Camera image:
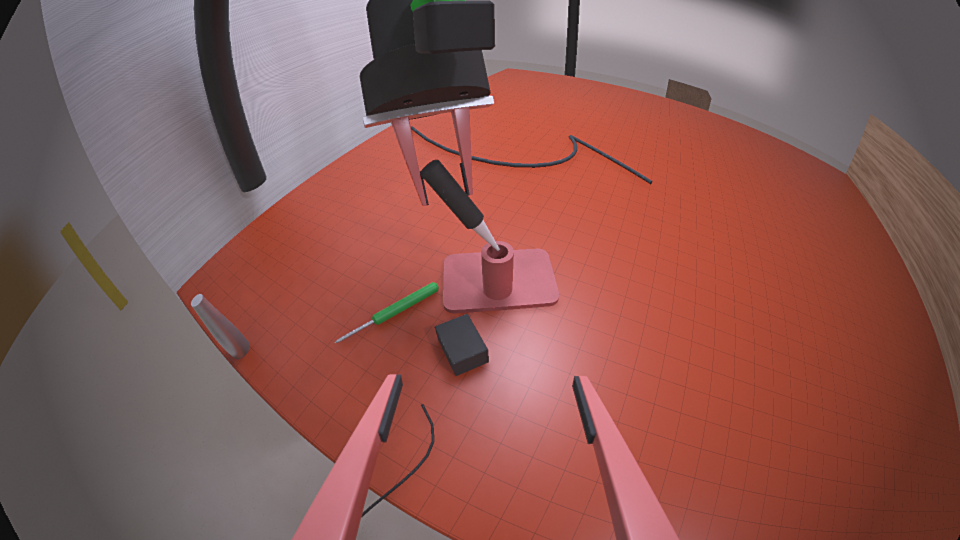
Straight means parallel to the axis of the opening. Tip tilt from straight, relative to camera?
2° toward the camera.
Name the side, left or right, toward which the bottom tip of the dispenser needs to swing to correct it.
left
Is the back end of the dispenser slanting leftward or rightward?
It slants leftward.
